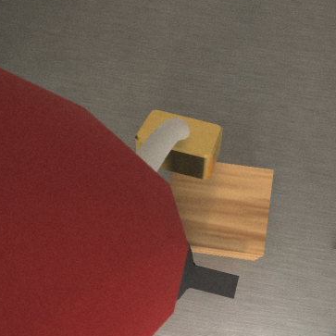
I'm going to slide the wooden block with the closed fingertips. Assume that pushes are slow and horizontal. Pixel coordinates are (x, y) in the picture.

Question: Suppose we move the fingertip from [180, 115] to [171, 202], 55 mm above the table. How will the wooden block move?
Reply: It slides, and turns counterclockwise by about 30° (seen from above).
